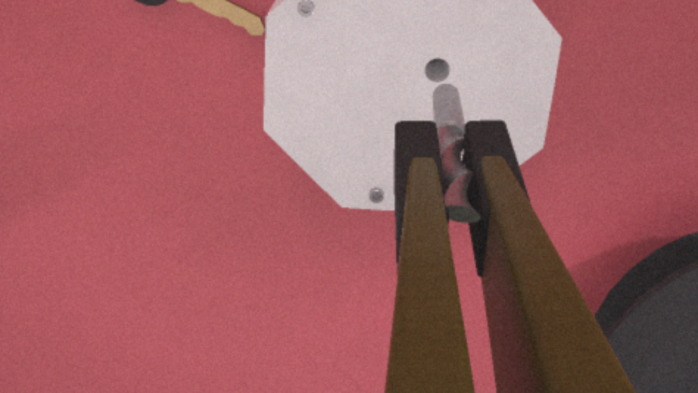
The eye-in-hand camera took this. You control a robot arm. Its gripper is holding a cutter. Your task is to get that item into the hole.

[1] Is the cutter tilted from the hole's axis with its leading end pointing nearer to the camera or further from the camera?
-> further
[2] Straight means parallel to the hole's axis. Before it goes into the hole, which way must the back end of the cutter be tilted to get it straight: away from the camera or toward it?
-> The back end must be tilted 5° away from the camera.
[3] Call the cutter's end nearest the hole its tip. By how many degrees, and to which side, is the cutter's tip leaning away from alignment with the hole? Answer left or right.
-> 2 degrees, right
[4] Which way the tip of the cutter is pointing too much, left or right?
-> It points too much to the right.
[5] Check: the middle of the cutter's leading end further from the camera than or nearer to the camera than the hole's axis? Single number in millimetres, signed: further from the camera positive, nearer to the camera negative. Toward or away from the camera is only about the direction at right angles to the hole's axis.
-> -0.6
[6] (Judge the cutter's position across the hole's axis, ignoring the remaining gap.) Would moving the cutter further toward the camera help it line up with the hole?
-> No
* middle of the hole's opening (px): [437, 70]
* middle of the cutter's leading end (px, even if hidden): [445, 95]
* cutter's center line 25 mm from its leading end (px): [450, 132]
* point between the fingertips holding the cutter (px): [448, 152]
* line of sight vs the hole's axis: 20°
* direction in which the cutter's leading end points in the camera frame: [0.06, -0.21, 0.98]
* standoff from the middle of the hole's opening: 19.7 mm
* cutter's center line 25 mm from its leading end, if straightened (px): [457, 142]
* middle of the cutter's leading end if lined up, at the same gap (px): [444, 98]
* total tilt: 6°
